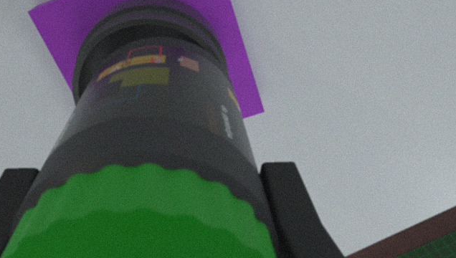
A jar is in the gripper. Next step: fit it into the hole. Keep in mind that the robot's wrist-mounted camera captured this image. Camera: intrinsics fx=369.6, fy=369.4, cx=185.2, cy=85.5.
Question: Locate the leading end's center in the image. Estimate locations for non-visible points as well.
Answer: [162, 106]

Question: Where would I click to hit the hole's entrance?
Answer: [150, 93]

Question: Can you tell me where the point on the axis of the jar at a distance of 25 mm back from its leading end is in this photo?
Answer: [158, 138]

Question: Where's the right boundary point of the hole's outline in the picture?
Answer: [220, 101]

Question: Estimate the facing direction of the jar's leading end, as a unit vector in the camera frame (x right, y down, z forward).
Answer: [-0.01, -0.42, 0.91]

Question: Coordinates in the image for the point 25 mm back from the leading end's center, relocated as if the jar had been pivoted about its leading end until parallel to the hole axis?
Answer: [159, 139]

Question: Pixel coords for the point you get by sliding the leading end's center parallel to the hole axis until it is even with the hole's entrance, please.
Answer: [162, 96]

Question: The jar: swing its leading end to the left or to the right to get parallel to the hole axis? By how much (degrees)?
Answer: left, 1°

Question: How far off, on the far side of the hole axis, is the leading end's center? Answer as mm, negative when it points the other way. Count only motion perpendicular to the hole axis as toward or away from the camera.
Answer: +0.6
